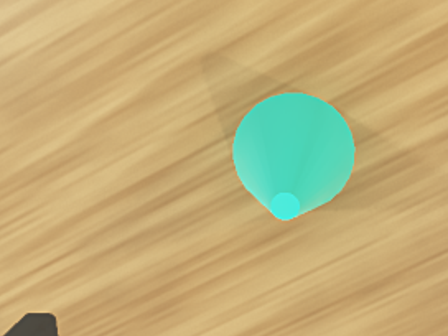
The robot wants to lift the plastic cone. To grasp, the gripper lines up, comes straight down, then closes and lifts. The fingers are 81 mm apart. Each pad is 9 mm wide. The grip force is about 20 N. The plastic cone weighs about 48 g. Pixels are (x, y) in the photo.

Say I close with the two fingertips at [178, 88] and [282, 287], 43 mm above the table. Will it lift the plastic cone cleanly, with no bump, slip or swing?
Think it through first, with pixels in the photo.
Way in: clear.
Between the pads: nothing. They close 3 mm to the side of it.
Answer: No.
